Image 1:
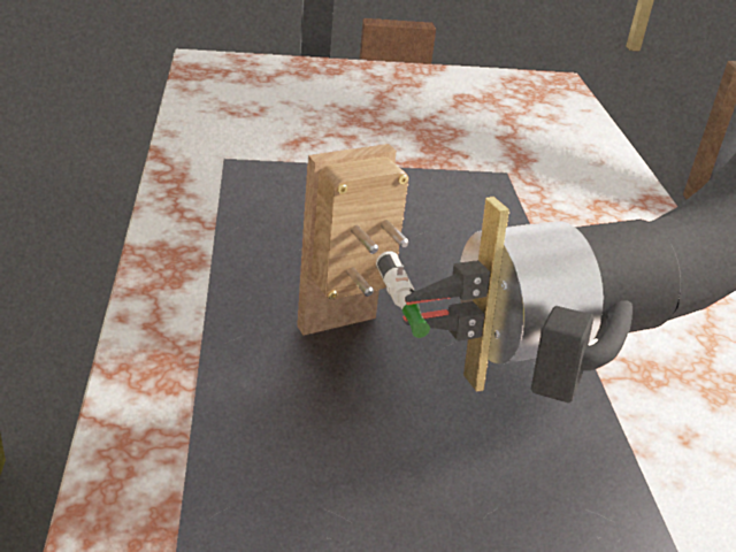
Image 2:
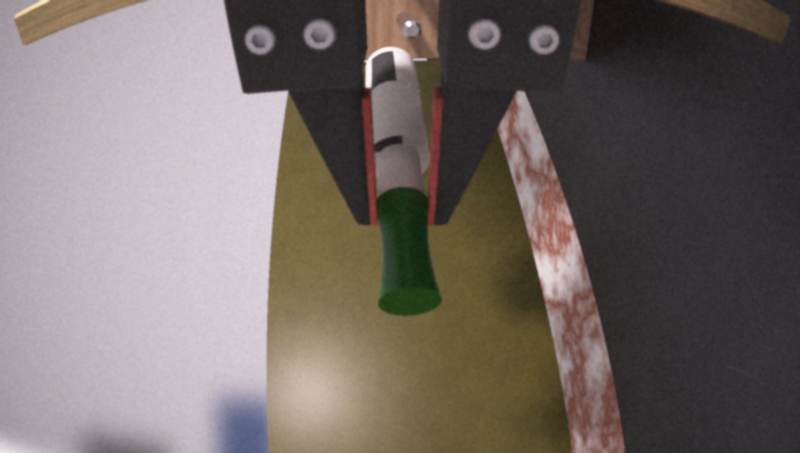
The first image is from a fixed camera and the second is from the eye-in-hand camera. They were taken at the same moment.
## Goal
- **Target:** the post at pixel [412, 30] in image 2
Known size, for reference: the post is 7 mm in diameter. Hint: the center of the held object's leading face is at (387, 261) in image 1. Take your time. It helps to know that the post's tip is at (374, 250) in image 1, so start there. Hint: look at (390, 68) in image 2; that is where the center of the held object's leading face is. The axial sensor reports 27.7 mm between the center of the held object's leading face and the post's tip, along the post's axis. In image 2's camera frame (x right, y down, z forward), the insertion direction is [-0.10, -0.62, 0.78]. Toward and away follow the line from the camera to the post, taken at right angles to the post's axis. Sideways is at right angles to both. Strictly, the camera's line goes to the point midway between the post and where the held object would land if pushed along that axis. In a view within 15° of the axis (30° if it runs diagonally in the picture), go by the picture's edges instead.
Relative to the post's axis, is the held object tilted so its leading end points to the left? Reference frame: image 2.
no
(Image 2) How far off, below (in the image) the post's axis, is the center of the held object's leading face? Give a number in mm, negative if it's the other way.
6.8
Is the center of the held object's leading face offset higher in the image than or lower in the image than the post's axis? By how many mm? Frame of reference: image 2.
6.8 mm lower
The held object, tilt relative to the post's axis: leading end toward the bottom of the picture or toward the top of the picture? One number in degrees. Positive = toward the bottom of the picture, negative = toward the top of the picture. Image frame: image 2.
-14
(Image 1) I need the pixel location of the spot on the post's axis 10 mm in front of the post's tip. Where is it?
(381, 258)
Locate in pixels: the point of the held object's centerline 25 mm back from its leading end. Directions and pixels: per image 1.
(397, 282)
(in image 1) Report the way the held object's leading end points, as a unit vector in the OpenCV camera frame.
[-0.24, -0.53, 0.81]
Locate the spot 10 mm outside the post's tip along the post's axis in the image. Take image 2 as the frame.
(416, 35)
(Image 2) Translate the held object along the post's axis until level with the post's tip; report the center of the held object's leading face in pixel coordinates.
(385, 48)
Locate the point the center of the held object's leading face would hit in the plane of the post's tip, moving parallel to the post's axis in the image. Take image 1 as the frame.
(367, 239)
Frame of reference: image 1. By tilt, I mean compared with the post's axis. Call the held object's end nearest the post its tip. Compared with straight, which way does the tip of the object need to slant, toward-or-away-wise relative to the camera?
Toward the camera
